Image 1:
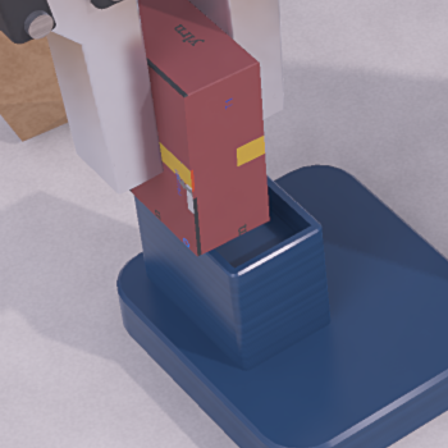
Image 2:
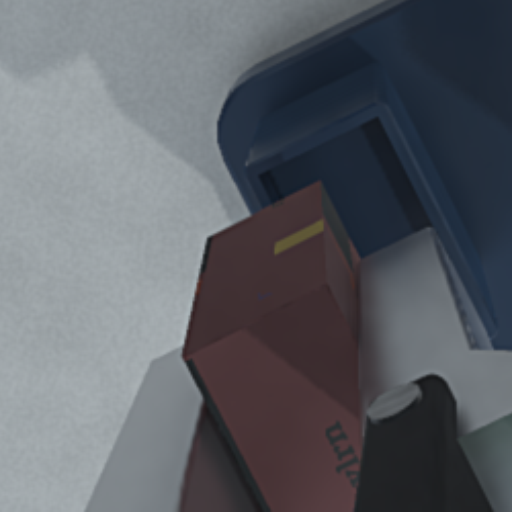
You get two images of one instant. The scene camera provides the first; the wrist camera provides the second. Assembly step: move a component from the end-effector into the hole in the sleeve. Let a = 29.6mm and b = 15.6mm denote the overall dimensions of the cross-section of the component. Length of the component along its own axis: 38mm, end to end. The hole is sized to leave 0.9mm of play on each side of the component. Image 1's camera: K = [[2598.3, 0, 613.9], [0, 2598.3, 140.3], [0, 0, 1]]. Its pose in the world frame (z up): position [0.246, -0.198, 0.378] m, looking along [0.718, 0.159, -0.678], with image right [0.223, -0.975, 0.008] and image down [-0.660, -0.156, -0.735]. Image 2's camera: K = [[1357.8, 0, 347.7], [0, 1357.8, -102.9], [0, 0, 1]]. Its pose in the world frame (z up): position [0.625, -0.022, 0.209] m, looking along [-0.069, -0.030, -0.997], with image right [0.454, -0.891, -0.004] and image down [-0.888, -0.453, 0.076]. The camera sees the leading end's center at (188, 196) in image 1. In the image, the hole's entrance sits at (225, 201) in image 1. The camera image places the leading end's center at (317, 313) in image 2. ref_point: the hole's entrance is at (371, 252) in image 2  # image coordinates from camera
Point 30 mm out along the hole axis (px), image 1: (209, 82)
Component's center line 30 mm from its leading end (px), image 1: (177, 70)
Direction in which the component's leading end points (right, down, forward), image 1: [-0.04, 0.75, 0.65]
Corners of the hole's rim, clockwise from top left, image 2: (257, 175), (378, 116), (485, 329), (365, 386)
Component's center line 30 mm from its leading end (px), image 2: (321, 418)
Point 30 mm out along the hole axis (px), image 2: (375, 346)
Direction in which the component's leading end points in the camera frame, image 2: [-0.04, -0.05, 1.00]
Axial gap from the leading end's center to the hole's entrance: 7.8 mm
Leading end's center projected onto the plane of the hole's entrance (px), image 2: (318, 290)
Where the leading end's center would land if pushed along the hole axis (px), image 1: (192, 226)
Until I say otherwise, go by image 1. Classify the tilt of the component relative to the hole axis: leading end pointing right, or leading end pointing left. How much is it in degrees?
Left, 2°
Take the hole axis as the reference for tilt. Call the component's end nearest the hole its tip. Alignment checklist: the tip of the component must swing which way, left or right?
right
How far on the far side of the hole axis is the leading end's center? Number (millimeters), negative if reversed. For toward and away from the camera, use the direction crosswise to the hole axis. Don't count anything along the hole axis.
-5.3
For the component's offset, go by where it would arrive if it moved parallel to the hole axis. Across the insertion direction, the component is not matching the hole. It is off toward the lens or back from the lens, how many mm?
Toward the lens, 5.3 mm.
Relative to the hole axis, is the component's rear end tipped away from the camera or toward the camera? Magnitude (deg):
Away, 1°
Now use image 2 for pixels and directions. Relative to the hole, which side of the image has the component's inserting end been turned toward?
Left
